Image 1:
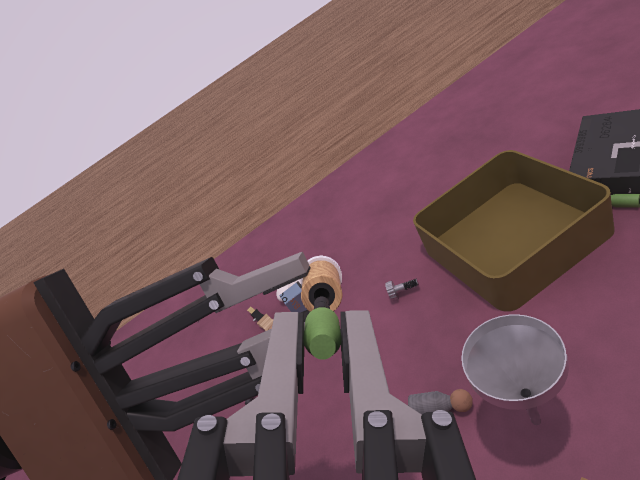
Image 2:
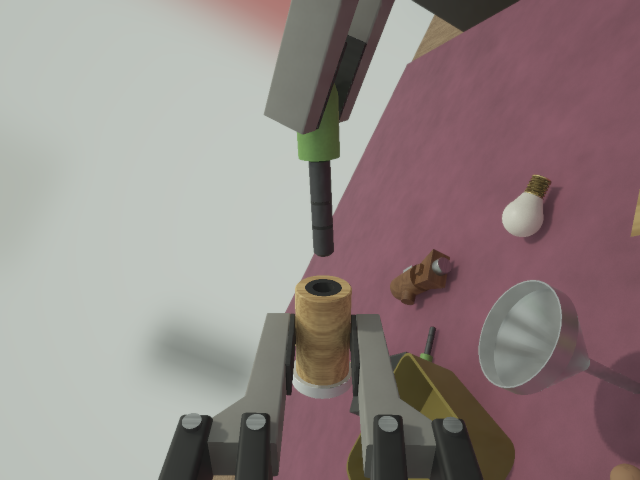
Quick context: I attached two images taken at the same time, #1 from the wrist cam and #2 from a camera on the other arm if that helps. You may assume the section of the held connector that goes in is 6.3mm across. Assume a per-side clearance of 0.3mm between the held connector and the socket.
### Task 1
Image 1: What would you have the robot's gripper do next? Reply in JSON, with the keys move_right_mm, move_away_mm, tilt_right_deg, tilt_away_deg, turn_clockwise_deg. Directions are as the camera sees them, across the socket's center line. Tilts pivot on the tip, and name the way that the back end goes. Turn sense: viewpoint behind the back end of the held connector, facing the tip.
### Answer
{"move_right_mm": 0.1, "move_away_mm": -0.1, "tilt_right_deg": 0, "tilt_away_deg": 3, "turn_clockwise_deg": 0}
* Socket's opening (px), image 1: (321, 295)
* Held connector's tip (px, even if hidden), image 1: (321, 303)
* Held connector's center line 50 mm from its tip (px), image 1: (322, 342)
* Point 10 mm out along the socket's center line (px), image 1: (321, 302)
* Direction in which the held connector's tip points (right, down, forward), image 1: [0.00, -0.11, 0.99]
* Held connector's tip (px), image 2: (323, 254)
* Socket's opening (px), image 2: (323, 287)
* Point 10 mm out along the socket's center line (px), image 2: (323, 258)
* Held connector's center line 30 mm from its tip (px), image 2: (319, 157)
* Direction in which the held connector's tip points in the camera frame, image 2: [0.05, 0.94, 0.35]
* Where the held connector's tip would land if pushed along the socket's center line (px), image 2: (323, 287)
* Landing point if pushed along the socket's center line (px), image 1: (321, 295)
